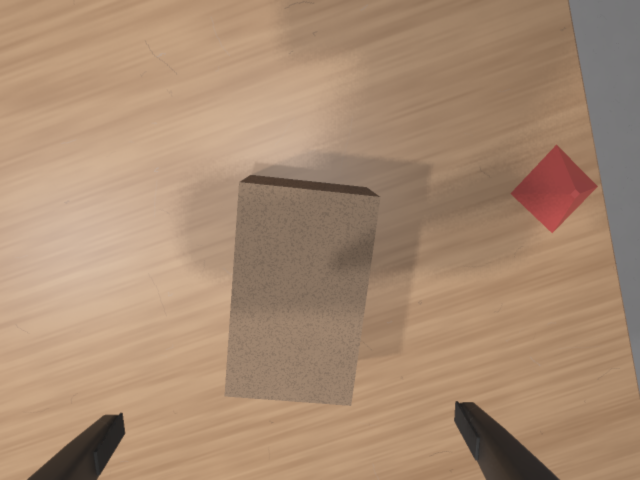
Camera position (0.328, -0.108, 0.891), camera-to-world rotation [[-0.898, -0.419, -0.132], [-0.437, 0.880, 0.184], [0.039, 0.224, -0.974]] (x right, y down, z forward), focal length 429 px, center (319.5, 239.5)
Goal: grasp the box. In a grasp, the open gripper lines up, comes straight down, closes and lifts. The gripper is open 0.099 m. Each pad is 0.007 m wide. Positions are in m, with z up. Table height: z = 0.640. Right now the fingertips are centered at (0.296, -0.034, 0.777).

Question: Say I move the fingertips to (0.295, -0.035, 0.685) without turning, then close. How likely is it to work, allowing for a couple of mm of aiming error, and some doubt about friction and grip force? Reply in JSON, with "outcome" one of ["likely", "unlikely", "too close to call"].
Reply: {"outcome": "too close to call"}

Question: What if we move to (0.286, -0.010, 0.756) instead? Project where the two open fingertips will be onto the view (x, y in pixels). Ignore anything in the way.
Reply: (152, 450) and (426, 439)

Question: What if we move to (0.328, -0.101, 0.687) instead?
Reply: (189, 156) and (401, 153)

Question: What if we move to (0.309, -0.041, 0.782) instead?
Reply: (82, 396) and (433, 384)

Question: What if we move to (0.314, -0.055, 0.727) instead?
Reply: (151, 283) and (399, 276)
